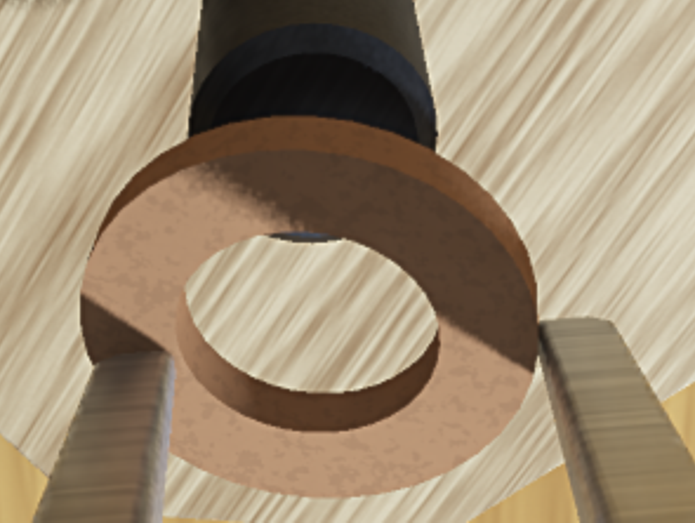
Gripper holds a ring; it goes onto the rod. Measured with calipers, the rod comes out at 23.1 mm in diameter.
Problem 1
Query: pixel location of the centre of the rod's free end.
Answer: [313, 147]

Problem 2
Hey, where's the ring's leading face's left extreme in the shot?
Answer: [93, 288]

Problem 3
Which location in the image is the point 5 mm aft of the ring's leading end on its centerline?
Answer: [306, 336]

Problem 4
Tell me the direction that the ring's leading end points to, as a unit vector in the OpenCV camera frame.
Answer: [0.08, -0.49, 0.87]

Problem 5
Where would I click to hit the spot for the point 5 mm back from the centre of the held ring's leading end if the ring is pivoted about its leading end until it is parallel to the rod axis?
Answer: [314, 331]

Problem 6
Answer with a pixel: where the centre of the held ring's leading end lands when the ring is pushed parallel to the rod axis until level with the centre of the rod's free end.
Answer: [311, 264]

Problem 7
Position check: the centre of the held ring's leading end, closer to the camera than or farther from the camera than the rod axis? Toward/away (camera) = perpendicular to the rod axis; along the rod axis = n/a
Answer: farther

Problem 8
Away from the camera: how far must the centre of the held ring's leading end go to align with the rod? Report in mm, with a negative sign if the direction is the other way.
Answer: -12.5

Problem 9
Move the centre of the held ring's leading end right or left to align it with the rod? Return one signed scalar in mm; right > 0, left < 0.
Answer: 0.6

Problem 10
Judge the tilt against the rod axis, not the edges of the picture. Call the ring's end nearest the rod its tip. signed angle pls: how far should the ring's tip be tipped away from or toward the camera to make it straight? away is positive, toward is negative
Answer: +7°

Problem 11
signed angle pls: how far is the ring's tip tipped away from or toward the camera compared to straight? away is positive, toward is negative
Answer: -7°
